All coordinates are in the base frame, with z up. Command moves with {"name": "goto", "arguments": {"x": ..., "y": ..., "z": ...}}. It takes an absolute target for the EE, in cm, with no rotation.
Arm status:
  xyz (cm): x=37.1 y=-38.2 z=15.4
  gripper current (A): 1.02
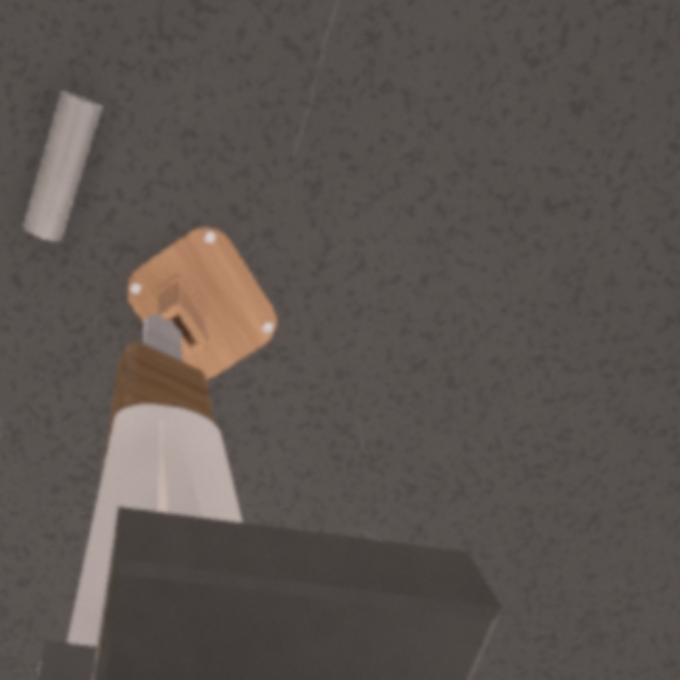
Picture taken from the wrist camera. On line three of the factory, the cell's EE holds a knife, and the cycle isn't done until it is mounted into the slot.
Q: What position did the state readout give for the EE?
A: x=37.1 y=-38.2 z=15.4
